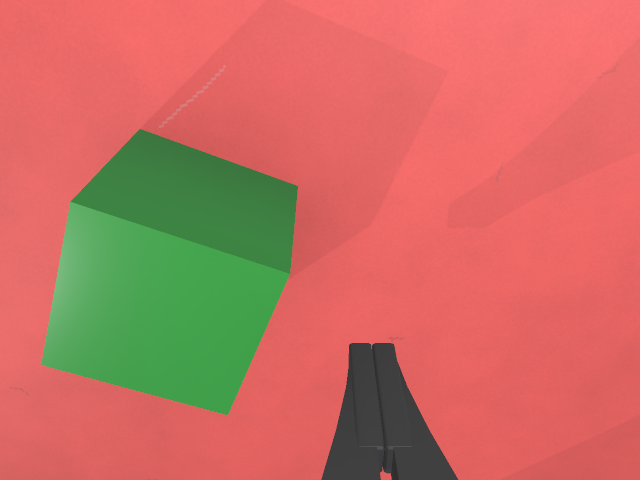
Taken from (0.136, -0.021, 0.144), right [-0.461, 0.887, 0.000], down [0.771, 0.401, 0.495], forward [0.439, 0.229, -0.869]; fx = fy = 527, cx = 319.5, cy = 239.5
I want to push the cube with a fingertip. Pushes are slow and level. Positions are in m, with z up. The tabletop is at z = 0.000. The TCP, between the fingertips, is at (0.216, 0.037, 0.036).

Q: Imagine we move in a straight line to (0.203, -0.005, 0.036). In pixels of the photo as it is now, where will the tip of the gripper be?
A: (249, 260)

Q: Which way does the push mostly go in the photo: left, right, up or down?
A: left

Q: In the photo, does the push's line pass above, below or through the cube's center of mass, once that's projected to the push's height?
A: Above it

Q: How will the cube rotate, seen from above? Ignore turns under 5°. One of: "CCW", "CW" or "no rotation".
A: CCW

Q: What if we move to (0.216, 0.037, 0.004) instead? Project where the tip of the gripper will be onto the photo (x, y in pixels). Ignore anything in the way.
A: (362, 287)

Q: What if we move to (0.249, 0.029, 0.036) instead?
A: (290, 422)

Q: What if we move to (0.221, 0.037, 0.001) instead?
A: (354, 292)

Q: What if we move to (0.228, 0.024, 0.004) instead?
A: (309, 298)
